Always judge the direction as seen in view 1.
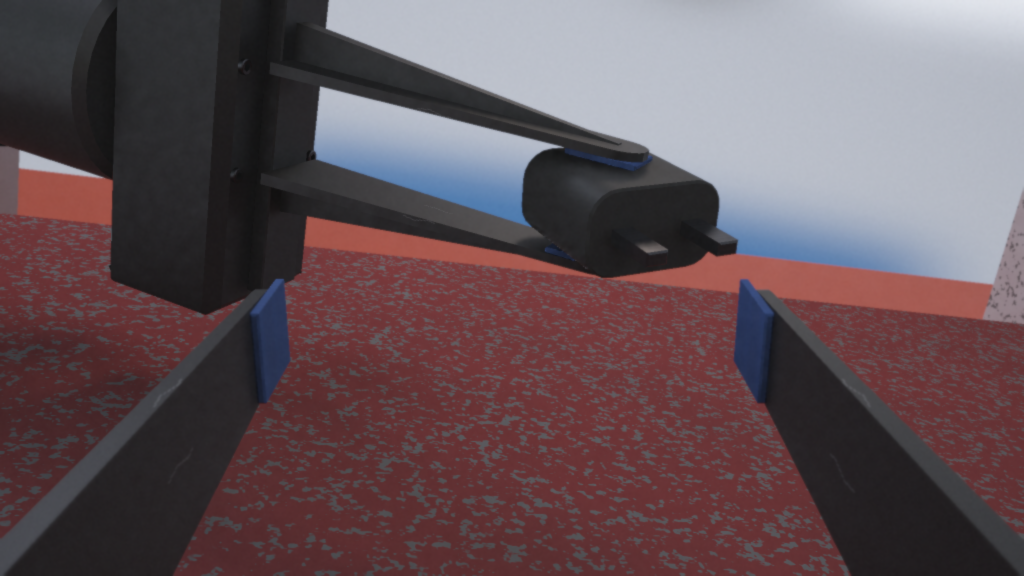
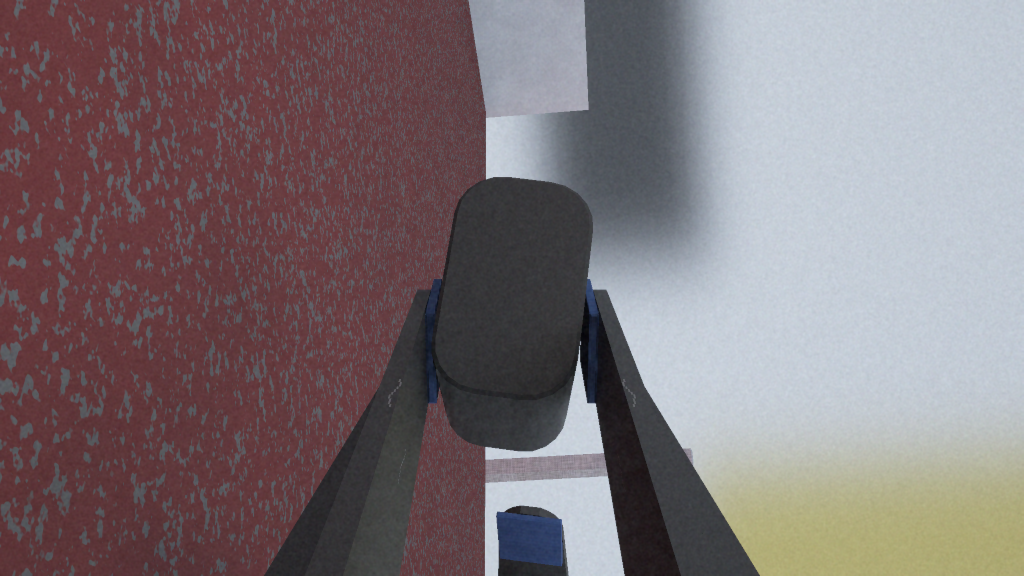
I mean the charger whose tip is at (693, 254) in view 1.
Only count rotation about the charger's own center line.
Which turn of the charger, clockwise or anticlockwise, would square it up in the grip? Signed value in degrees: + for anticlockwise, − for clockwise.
-8
